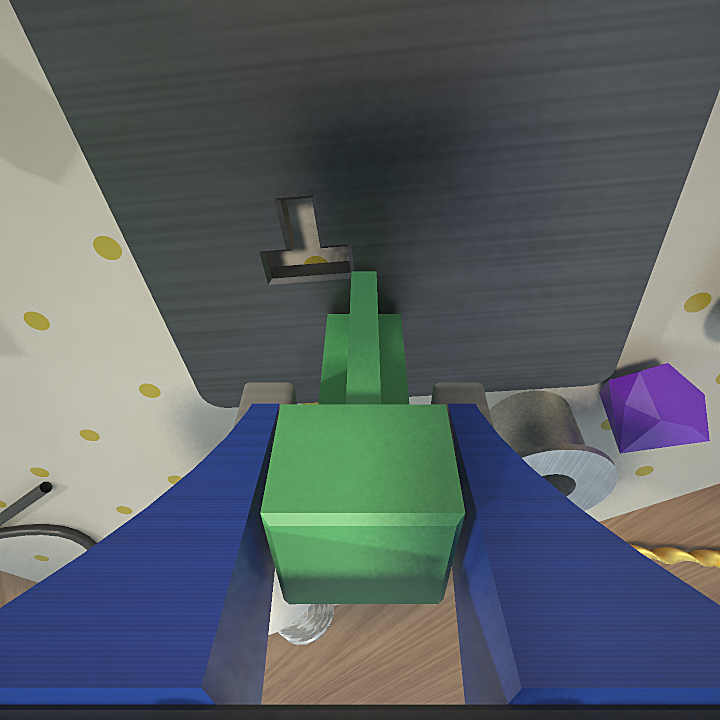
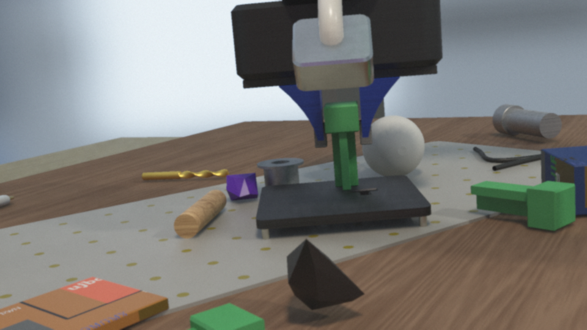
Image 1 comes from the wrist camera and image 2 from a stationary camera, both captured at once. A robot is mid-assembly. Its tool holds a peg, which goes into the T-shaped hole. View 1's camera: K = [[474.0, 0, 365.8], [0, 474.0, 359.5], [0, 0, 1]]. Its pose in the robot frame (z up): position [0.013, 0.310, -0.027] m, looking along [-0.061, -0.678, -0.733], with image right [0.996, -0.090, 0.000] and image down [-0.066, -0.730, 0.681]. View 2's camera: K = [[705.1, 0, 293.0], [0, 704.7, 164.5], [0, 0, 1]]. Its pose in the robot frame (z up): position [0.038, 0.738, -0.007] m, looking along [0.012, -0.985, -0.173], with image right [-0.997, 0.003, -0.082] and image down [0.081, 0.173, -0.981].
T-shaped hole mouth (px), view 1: (303, 242)
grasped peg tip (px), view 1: (364, 301)
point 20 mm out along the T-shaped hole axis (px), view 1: (292, 299)
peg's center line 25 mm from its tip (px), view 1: (363, 378)
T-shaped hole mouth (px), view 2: (364, 192)
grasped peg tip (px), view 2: (347, 188)
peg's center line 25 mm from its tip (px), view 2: (344, 153)
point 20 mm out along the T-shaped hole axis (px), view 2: (362, 163)
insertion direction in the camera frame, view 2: [0.08, 0.98, 0.17]
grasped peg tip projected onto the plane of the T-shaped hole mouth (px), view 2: (347, 188)
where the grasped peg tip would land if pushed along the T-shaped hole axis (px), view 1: (364, 300)
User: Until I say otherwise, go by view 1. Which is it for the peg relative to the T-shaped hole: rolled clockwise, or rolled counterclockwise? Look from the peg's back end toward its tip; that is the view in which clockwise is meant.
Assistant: clockwise
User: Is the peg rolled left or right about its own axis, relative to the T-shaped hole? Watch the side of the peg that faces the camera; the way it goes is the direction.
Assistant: right
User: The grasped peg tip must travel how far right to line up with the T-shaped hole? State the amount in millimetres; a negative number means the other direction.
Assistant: -13.9
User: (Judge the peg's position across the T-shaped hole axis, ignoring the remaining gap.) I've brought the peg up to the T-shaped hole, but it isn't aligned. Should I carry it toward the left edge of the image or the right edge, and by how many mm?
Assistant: The left edge, 13.9 mm
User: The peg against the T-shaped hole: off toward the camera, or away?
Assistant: away
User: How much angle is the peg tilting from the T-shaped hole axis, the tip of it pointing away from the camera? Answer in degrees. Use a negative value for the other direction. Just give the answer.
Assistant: 2
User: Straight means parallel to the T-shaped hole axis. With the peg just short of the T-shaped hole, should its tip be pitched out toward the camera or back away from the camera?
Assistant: Out toward the camera
